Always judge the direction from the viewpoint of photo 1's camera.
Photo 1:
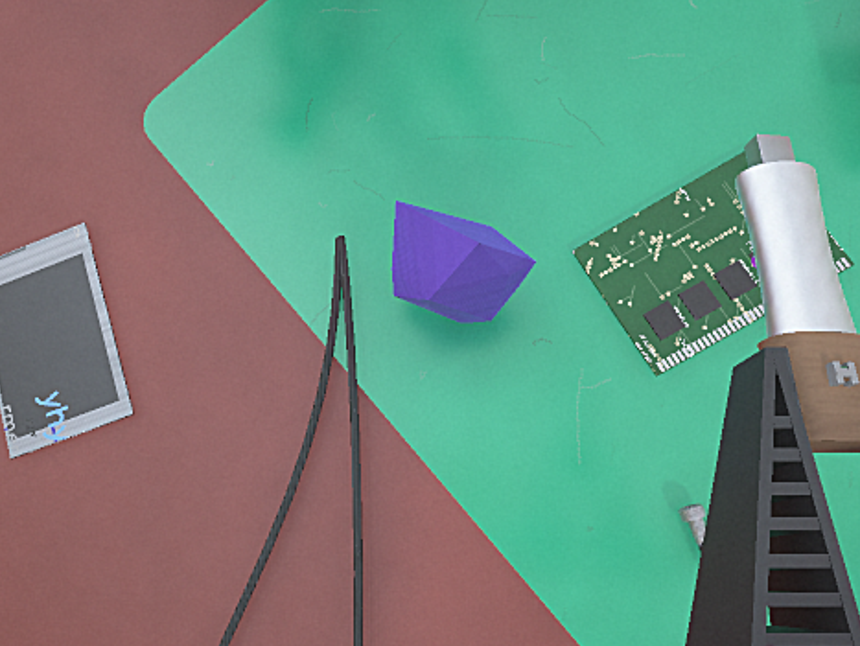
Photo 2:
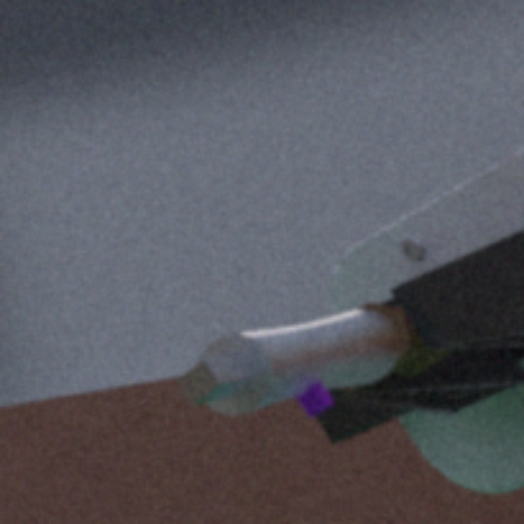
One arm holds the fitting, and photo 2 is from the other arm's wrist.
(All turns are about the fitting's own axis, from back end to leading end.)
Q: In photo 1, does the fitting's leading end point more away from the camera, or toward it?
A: away
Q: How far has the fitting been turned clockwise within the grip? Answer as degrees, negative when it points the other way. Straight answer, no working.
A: 6
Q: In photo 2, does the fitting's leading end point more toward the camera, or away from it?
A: toward
